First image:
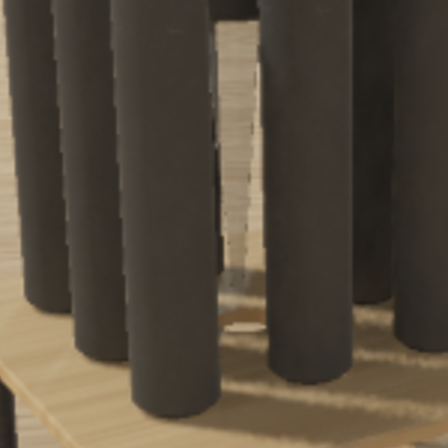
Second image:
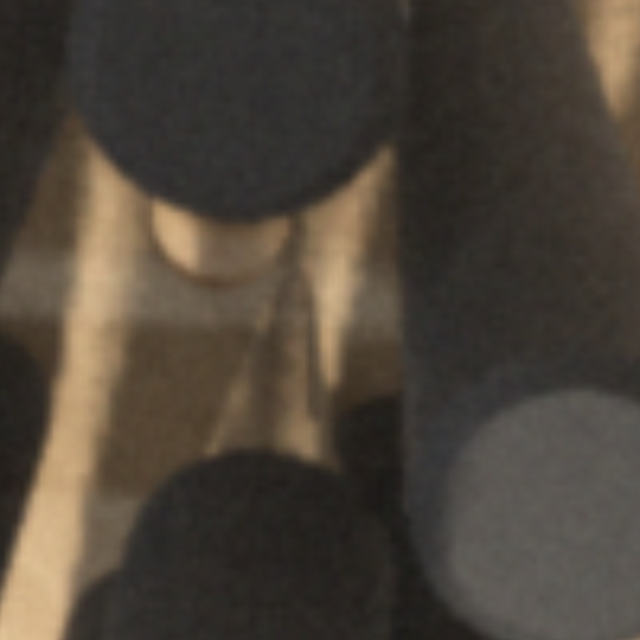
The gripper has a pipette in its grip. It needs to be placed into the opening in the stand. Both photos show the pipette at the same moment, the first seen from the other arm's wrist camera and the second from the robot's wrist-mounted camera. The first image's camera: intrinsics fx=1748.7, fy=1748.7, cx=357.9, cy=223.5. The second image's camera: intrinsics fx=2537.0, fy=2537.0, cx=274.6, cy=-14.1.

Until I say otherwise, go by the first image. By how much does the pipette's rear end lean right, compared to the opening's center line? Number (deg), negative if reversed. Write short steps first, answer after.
Leading end at (238, 289)
30 mm back along its center line: (232, 52)
If it were straight, that would be at (231, 54)
The difference has a component of 1.5 px right
At about 8.47 px/mm, that's 1.5 / 8.47 = 0.2 mm
Its rear end leans asin(0.2 / 30) = 0° that way
=> 0

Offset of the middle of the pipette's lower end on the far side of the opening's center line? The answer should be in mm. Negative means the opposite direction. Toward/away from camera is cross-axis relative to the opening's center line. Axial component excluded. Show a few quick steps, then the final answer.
The first image: leading end at (238, 289), opening at (244, 320)
The second image: leading end at (297, 262), opening at (218, 225)
Let g be the gap along the axis, d the offset away from the first image's camera, and s the offset to the right in the first image
s ≈ -0.7 mm
In the first image it looks 3.9 mm out along the axis: 0.92 g + 0.4 d = 3.9
In the second image it looks 4.3 mm across the axis (right is positive): -0.94 d - 0.34 s = 4.3
Solving: g = 6.1 mm, d = -4.3 mm
=> -4.3
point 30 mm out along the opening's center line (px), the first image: (238, 93)
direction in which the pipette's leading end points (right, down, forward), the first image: [0.00, 0.94, 0.33]
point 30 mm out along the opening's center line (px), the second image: (180, 451)
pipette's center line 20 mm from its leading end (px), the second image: (278, 414)
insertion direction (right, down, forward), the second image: [0.03, -0.23, 0.97]
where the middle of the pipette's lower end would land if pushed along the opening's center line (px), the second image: (300, 224)
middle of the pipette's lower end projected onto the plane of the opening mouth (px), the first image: (239, 334)
